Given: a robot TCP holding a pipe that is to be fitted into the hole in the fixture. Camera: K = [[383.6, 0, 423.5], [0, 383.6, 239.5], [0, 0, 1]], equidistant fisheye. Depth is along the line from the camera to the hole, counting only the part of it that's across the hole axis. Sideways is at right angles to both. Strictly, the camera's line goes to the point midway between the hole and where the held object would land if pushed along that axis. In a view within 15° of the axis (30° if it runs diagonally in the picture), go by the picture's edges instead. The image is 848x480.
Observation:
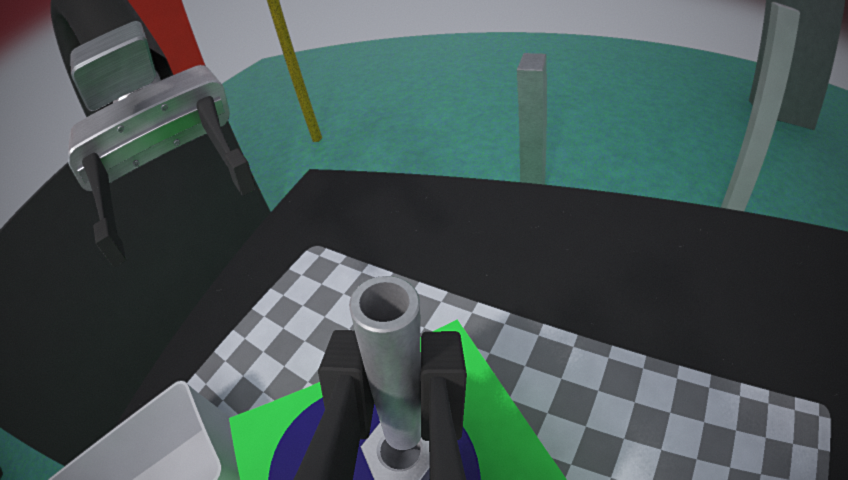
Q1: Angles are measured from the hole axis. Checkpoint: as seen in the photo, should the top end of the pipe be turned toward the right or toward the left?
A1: left
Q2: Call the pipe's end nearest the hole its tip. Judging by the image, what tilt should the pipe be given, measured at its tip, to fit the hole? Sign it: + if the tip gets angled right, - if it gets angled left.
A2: 7°
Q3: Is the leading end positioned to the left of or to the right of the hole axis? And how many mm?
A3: 4.3 mm right
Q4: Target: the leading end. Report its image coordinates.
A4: x=402, y=432
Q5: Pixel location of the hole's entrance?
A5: x=399, y=449
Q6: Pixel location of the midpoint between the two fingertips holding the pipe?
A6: x=397, y=366
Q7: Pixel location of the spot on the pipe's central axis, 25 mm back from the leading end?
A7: x=398, y=402
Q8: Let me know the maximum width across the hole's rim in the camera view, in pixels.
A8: 41
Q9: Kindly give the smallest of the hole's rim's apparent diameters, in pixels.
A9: 37
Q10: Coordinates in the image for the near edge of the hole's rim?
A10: x=411, y=464
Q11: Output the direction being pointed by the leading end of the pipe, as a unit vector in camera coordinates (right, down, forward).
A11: [0.00, 0.73, 0.68]
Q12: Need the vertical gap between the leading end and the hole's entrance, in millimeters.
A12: 16.9
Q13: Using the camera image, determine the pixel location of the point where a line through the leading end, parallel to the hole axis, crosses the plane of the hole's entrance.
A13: x=413, y=447
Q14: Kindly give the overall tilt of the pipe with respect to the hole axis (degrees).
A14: 9
